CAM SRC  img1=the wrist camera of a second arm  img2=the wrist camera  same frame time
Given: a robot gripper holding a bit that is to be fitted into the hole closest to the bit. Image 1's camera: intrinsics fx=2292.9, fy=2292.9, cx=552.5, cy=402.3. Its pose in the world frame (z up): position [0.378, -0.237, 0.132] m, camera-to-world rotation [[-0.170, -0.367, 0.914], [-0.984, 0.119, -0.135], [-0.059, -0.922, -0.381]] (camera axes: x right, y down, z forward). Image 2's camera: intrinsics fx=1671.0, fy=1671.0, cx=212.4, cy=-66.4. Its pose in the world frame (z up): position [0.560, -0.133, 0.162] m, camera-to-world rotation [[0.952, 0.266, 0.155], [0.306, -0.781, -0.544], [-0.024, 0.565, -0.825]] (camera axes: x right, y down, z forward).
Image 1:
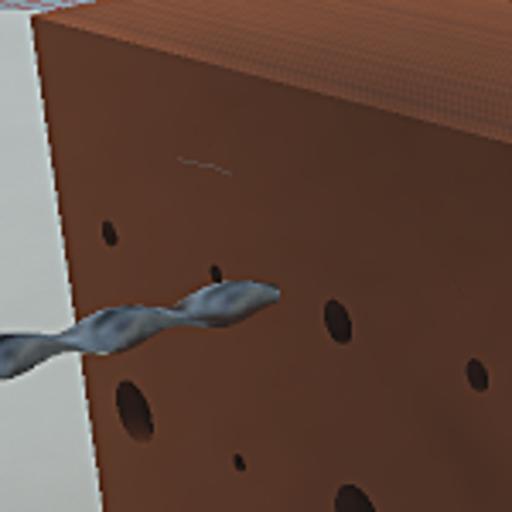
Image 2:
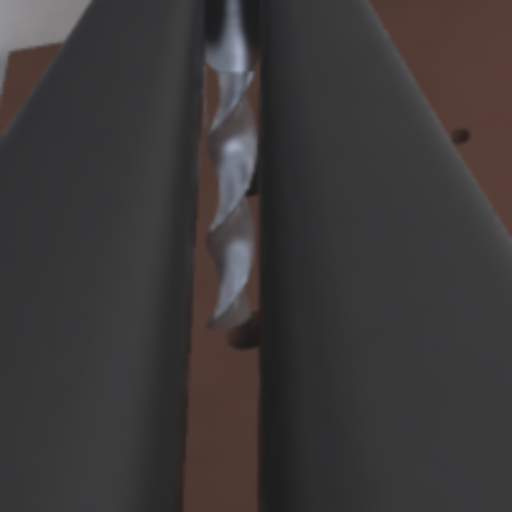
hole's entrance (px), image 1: (338, 322)
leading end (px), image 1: (273, 293)
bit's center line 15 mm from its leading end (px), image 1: (128, 327)
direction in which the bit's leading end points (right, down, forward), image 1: [0.88, -0.24, 0.40]
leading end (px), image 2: (228, 319)
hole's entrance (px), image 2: (248, 330)
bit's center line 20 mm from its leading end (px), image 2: (231, 150)
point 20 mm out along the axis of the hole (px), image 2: (198, 177)
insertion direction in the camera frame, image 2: [0.23, 0.81, 0.54]
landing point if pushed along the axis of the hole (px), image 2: (246, 373)
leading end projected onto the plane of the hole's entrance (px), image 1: (333, 274)

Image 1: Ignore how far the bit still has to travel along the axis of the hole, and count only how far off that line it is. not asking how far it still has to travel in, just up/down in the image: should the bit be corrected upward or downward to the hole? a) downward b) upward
a

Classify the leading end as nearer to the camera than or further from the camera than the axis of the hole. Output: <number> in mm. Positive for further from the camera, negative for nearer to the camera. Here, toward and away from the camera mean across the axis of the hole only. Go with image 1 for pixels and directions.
-2

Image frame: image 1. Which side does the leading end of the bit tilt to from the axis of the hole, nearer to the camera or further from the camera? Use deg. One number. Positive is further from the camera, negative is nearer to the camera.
-13

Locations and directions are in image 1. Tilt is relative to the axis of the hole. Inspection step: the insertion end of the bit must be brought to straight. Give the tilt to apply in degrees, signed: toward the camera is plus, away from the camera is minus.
-13°

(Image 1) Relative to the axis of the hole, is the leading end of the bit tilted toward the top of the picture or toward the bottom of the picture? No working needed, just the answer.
down

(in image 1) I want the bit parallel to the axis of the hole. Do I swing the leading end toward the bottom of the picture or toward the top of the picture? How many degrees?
4° up

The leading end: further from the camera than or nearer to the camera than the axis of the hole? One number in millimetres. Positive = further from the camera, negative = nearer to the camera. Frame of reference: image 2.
-5

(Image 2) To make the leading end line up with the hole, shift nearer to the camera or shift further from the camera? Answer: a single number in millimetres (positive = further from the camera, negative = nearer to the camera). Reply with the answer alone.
5
